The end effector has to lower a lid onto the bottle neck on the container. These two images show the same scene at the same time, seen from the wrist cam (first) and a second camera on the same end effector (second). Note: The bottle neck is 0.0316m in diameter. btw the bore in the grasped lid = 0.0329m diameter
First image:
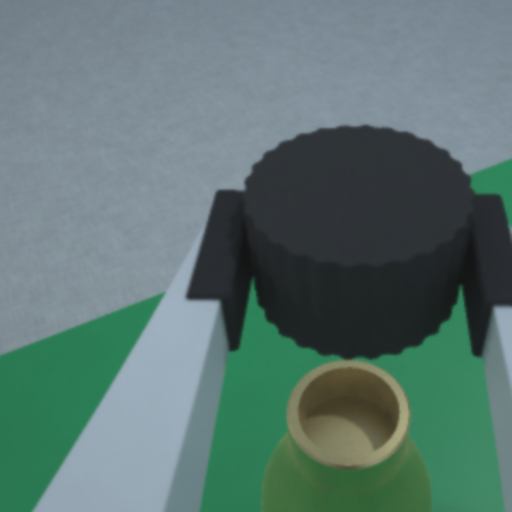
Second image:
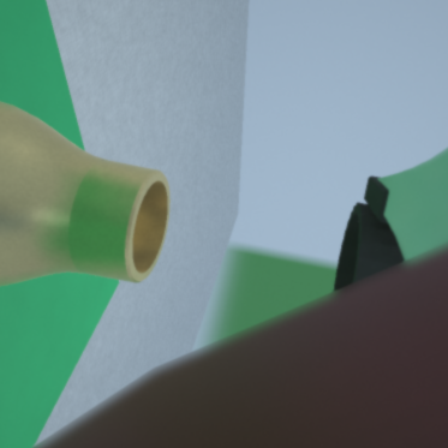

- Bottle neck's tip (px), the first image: [348, 409]
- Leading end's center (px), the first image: [356, 278]
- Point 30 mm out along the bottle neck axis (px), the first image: [350, 335]
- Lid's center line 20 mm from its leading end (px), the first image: [358, 195]
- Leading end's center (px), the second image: [344, 273]
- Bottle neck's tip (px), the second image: [151, 227]
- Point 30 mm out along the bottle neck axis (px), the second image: [258, 247]
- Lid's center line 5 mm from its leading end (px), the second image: [362, 276]
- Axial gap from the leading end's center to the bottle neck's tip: 54.4 mm
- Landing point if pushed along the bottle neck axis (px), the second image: [143, 234]
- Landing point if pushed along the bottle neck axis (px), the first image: [351, 428]
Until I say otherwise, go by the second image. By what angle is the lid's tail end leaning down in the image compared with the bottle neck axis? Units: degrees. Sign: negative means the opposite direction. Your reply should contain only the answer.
-1
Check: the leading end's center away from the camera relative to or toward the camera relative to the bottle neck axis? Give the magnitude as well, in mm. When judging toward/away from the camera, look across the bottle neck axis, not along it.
Toward, 5.0 mm
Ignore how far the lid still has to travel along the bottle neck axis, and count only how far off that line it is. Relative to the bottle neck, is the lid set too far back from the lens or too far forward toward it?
Too far forward toward the lens, 5.0 mm.
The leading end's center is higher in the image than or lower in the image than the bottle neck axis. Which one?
Lower
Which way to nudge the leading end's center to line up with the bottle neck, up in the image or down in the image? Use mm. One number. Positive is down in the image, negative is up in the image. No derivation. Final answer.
-2.4
